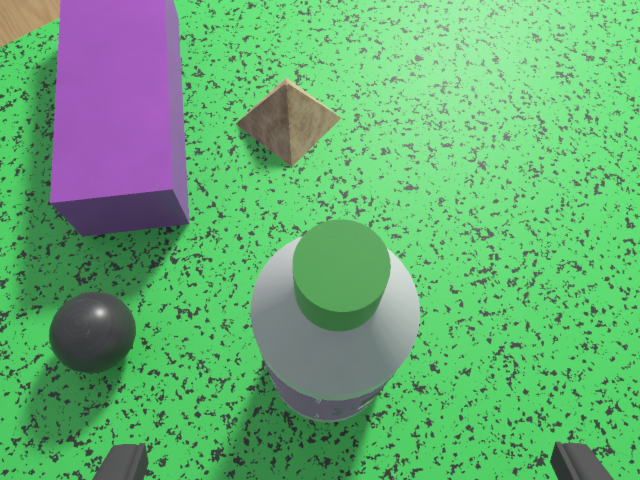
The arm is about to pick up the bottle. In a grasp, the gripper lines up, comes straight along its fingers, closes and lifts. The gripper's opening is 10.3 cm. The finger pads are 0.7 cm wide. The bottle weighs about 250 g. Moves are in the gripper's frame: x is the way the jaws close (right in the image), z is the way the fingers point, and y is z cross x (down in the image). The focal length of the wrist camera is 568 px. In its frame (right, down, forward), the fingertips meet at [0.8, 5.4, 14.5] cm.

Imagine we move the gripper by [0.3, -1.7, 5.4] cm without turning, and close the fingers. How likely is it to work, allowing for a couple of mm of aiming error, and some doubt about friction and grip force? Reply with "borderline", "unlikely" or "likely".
likely
